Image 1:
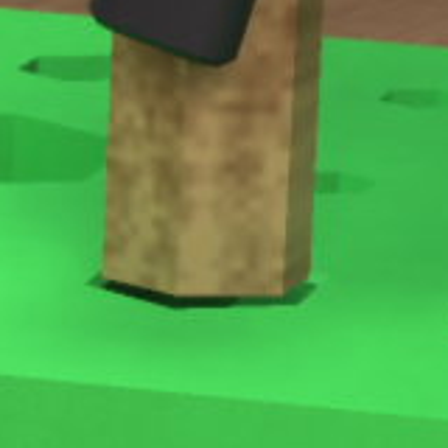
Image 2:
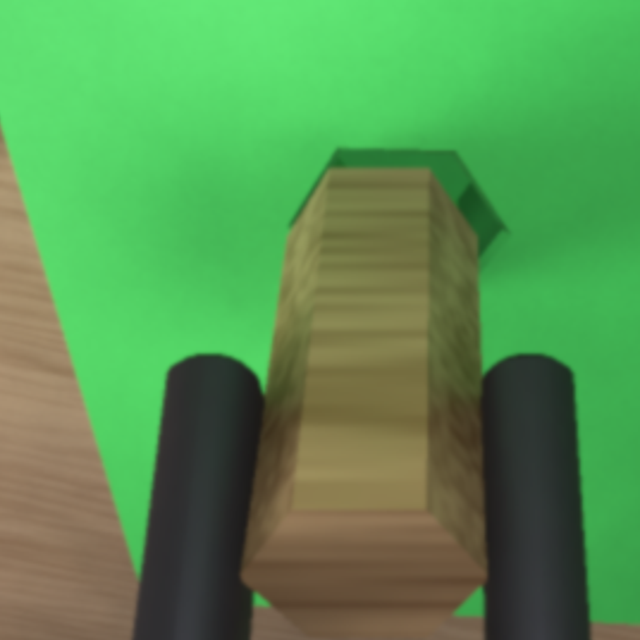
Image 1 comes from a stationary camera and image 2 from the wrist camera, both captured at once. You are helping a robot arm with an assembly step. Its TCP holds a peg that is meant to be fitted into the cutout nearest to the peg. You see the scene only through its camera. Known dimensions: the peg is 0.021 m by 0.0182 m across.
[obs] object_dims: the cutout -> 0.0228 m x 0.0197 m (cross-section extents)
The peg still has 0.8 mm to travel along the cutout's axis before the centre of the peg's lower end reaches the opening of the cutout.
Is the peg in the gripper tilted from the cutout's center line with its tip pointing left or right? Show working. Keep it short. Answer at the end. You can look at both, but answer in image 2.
Tip at (382, 236)
30 mm back along its center line: (371, 440)
If it were straight, that would be at (352, 439)
The difference has a component of 18.6 px right
At about 10.83 px/mm, that's 18.6 / 10.83 = 1.7 mm
Its tail end leans asin(1.7 / 30) = 3° that way, so its tip points left
=> left
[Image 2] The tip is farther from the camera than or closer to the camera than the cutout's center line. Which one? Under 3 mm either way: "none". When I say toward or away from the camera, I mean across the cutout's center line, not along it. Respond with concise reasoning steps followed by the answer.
Image 2: tip at (382, 236), cutout at (398, 230)
Image 1: tip at (206, 276), cutout at (207, 279)
Let g be the gap along the axis, d the offset away from image 2's camera, and s the offset to the right in image 2
s ≈ -1.7 mm
In image 2 it looks 0.9 mm out along the axis: 0.62 g + 0.78 d + 0.01 s = 0.9
In image 1 it looks 0.3 mm out along the axis: 0.97 g - 0.09 d + 0.22 s = 0.3
Solving: g = 0.7 mm, d = 0.6 mm
=> none
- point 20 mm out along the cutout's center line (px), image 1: (214, 80)
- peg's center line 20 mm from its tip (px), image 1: (215, 74)
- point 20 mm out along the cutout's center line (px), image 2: (382, 356)
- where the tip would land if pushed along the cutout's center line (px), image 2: (382, 232)
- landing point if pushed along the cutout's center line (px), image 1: (206, 284)
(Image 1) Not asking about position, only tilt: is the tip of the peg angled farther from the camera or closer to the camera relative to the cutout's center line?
closer
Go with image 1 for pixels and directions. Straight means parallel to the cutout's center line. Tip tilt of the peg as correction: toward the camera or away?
As correction, the tip should be tilted 3° away from the camera.
